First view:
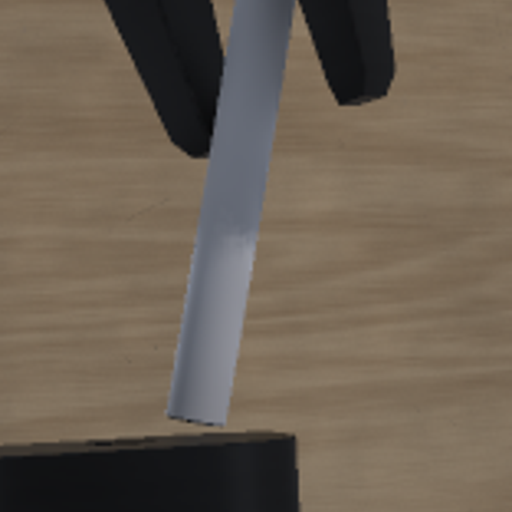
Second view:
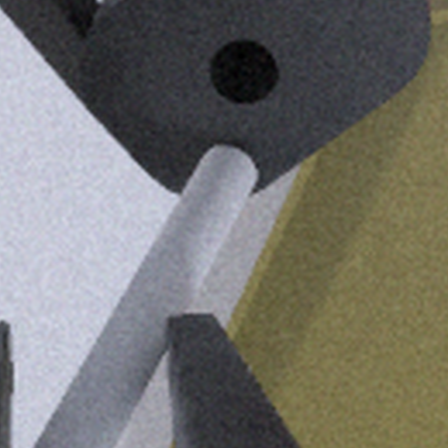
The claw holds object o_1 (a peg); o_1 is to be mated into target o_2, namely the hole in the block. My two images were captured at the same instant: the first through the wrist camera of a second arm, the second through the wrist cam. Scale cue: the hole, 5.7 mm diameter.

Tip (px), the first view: (195,422)
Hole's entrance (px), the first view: (123,442)
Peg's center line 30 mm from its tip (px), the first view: (257,50)
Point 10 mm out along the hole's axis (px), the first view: (116,310)
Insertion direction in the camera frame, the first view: [0.06, 1.00, 0.01]
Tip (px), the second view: (229,169)
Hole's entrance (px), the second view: (244,72)
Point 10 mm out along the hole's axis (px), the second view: (233,124)
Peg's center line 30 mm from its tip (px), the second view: (105,392)
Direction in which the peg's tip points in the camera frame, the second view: [0.39, -0.54, 0.75]
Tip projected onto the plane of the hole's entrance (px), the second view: (230,163)
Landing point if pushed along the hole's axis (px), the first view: (196,435)
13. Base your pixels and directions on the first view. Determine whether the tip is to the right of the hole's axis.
Yes
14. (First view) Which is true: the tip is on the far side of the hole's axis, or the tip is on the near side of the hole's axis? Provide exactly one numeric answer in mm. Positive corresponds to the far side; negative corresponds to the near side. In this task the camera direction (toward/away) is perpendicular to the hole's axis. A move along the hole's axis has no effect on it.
6.2
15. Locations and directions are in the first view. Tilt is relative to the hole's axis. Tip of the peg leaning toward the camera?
No
